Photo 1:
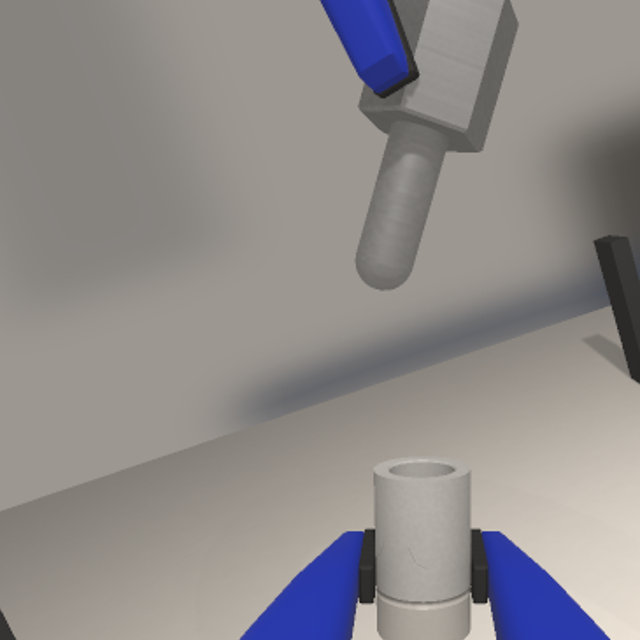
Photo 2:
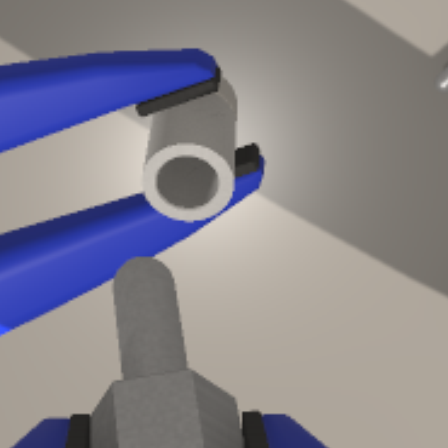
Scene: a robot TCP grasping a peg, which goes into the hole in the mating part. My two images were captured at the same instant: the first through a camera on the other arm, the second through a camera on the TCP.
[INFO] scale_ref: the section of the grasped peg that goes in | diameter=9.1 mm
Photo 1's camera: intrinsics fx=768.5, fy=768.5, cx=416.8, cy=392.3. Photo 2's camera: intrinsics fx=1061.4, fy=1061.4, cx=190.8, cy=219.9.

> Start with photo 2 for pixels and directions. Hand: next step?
Swing the peg's back end 12 deg to the left and 12 deg nearer to the camera, pivoting on its tip. Move the peg 5.8 mm to the right and 4.4 mm further from the camera. Then push it straight in.
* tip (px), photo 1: (376, 289)
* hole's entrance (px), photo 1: (422, 468)
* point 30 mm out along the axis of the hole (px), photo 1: (419, 285)
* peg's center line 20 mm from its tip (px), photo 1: (412, 162)
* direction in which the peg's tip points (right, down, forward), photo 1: [-0.28, 0.96, 0.08]
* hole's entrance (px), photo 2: (187, 183)
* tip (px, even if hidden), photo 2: (140, 263)
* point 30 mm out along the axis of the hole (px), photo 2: (176, 293)
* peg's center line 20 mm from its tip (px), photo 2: (155, 377)
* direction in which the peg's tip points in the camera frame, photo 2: [-0.13, -0.75, 0.65]
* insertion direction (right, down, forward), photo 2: [0.06, -0.58, 0.81]
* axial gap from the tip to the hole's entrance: 29.5 mm
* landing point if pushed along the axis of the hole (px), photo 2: (157, 157)
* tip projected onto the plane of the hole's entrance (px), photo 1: (380, 472)
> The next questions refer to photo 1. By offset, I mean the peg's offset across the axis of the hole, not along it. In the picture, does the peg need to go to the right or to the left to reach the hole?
It needs to go to the right.
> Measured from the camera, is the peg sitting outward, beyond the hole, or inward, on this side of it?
Inward
